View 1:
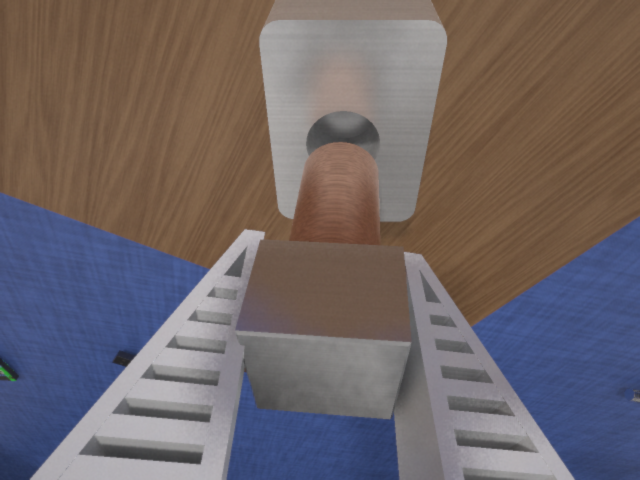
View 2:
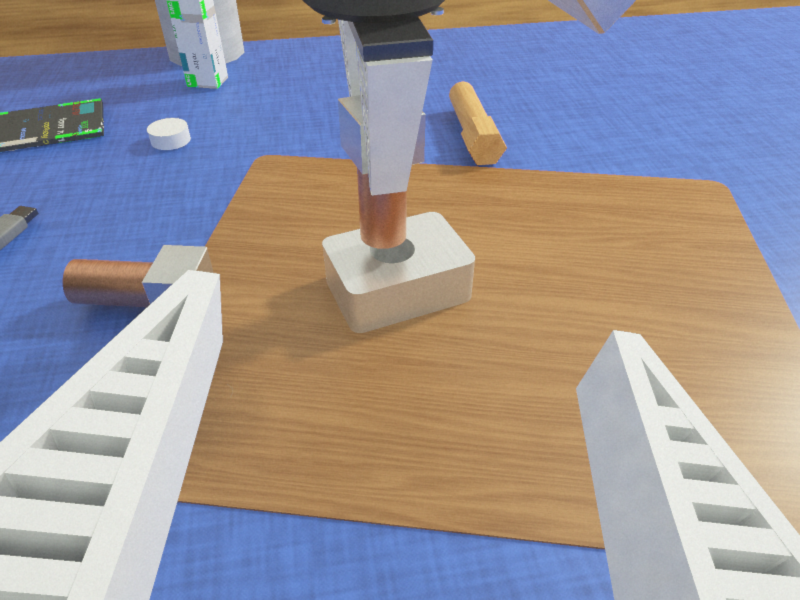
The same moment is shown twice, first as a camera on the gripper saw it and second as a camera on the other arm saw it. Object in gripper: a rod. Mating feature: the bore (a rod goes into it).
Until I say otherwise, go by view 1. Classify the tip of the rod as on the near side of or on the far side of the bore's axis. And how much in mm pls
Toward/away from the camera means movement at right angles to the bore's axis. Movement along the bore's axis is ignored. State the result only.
far side, 4.5 mm

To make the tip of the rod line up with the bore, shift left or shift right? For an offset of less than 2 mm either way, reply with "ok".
ok

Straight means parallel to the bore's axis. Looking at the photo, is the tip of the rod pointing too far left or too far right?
It's pointing too far right.

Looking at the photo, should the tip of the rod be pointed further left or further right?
It should be pointed further left.

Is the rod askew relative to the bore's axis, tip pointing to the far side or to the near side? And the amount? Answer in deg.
far side, 1°

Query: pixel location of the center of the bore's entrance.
(342, 145)

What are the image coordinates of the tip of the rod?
(340, 175)

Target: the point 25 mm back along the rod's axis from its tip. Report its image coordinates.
(335, 230)

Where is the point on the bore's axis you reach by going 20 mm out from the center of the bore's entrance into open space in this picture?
(341, 183)

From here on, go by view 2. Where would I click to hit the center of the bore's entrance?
(392, 249)

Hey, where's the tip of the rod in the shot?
(383, 235)

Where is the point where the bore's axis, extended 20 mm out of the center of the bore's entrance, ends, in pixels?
(391, 216)

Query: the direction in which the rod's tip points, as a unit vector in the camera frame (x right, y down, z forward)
[0.00, 0.76, 0.65]

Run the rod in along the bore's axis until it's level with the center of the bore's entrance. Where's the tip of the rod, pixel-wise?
(383, 250)

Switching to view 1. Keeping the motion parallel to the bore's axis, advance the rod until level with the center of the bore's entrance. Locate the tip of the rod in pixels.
(341, 157)
